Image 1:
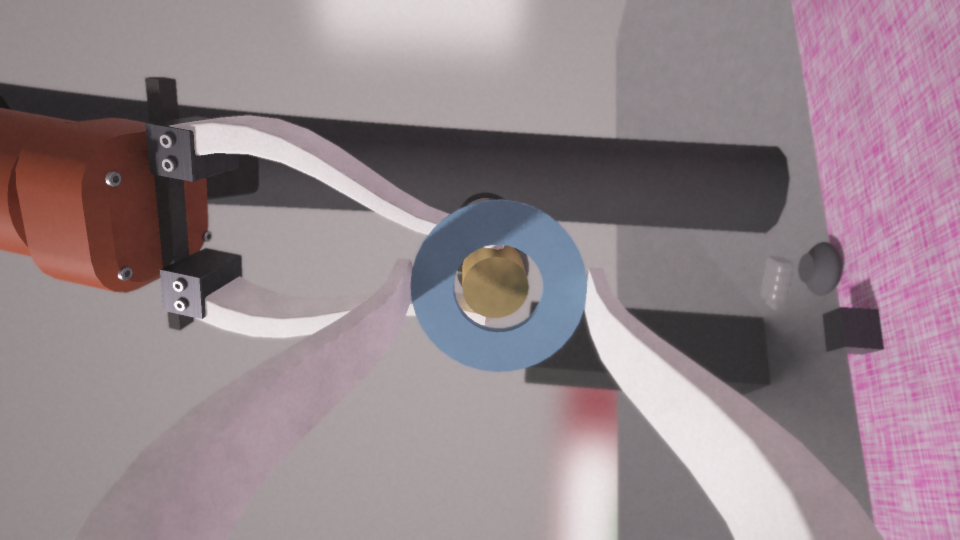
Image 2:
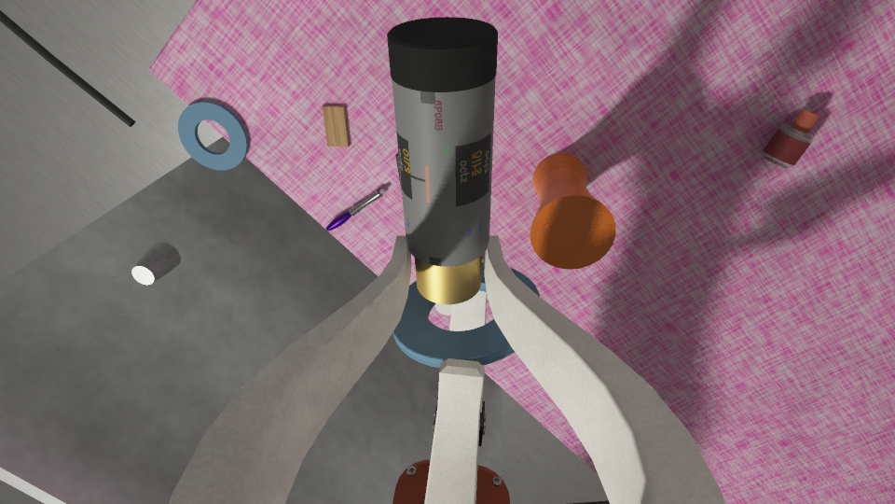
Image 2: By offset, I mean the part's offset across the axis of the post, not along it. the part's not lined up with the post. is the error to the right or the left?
to the right
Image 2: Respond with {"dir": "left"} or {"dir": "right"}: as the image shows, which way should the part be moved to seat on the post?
{"dir": "left"}
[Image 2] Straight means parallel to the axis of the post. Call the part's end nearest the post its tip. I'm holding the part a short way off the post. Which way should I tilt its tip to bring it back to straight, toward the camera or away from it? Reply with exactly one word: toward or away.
toward
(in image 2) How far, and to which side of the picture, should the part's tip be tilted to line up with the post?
8° to the right
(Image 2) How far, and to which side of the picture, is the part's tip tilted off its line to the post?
8° to the left
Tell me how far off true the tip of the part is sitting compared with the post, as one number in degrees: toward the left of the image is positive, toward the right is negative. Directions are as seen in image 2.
8°
